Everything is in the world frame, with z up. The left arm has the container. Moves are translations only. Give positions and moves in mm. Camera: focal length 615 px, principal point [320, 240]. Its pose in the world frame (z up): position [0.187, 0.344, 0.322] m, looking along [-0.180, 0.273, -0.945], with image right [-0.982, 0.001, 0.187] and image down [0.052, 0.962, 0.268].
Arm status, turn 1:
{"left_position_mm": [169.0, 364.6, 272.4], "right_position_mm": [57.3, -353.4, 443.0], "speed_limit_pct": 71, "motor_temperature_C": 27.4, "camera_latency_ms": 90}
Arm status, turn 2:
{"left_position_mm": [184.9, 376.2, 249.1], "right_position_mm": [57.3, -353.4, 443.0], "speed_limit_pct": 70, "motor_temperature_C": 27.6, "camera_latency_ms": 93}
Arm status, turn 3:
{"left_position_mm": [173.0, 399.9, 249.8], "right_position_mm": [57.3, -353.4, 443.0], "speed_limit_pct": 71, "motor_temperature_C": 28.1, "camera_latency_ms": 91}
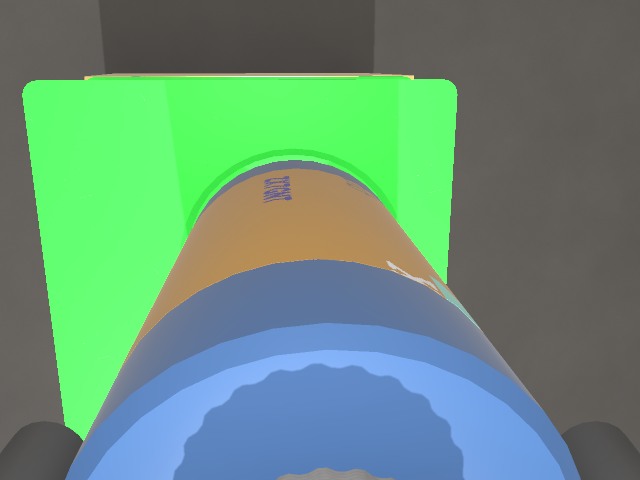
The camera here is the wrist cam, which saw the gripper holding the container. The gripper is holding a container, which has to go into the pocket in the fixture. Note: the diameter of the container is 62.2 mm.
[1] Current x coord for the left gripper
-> 173.0
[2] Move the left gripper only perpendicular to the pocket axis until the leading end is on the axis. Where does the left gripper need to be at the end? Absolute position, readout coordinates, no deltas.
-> [173.2, 400.3, 249.8]
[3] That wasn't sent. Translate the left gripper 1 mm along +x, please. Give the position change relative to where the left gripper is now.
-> [1.0, 0.0, 0.0]
